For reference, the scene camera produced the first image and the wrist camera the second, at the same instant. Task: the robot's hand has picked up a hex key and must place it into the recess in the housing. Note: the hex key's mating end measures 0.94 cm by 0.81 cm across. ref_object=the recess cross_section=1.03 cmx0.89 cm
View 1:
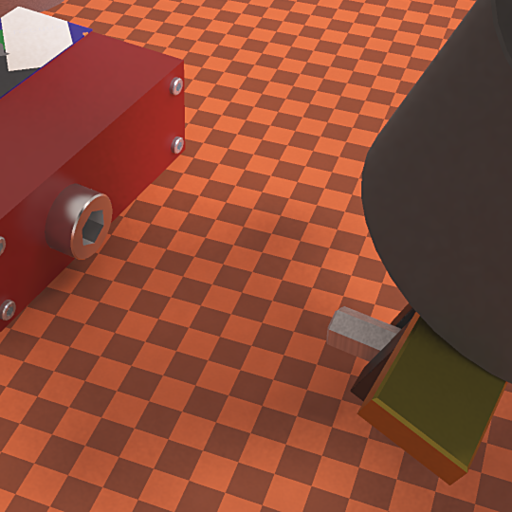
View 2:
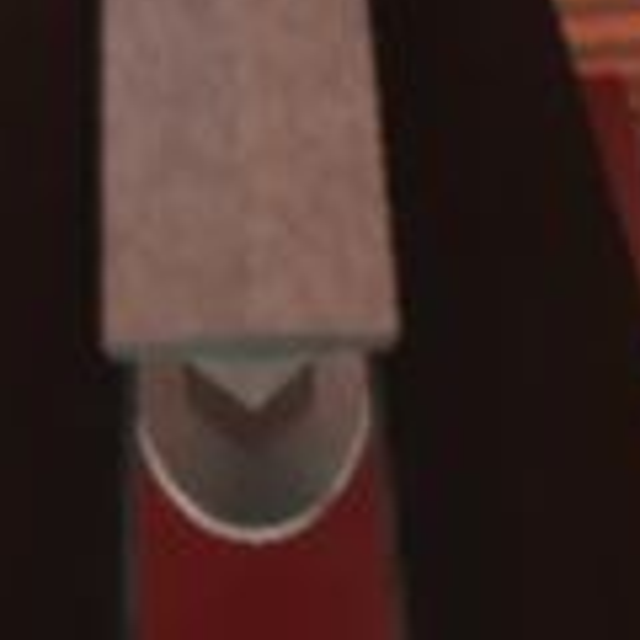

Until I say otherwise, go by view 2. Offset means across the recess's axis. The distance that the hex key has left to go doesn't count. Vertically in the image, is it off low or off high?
Low
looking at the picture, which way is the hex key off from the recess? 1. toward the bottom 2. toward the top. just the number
1
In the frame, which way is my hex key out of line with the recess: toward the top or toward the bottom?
bottom
